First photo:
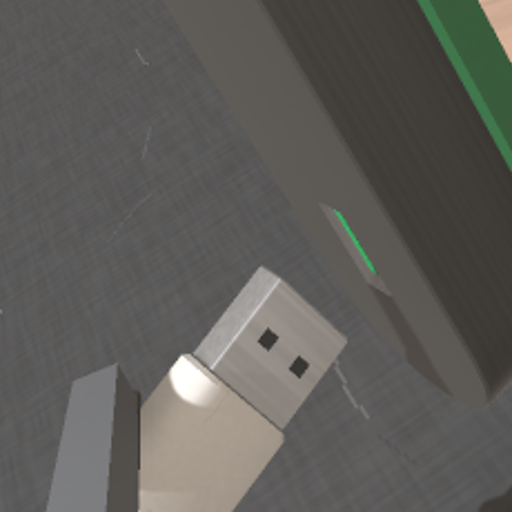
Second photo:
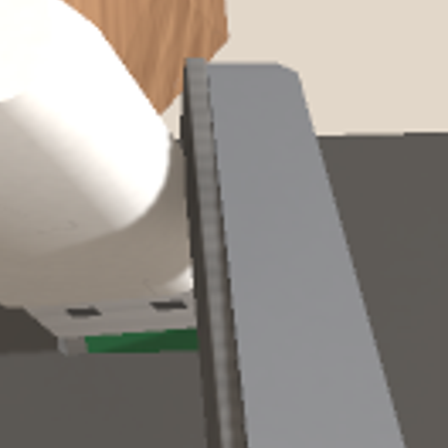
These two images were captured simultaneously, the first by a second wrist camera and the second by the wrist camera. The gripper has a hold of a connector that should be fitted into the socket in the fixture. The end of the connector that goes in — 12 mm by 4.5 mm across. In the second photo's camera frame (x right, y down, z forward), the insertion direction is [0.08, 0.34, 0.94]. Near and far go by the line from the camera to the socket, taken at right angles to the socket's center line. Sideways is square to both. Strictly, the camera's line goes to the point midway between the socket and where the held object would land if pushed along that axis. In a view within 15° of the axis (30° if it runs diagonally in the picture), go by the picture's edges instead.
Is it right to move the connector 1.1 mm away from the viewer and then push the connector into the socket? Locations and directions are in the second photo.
Not yet. Swing the connector's tail end 13° to the right, pivoting on its tip. Then make that move, and slide it straight in.

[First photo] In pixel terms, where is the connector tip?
[305, 302]

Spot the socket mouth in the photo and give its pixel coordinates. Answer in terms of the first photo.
[354, 249]

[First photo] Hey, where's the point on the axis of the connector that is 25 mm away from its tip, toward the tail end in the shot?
[158, 497]

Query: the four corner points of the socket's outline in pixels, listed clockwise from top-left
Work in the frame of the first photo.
[316, 200], [341, 213], [393, 298], [367, 282]

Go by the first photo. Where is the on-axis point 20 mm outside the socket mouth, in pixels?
[219, 372]

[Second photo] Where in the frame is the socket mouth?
[151, 315]

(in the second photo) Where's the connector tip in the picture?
[148, 297]

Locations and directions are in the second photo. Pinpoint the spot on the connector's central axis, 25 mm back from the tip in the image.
[30, 170]

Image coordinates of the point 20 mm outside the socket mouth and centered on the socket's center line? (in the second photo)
[142, 222]

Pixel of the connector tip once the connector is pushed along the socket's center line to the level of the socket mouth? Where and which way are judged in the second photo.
[151, 331]

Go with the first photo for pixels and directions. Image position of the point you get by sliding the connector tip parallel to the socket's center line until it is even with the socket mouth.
[360, 252]

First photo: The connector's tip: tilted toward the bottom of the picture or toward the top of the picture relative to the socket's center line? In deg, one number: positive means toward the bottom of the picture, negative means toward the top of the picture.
-10
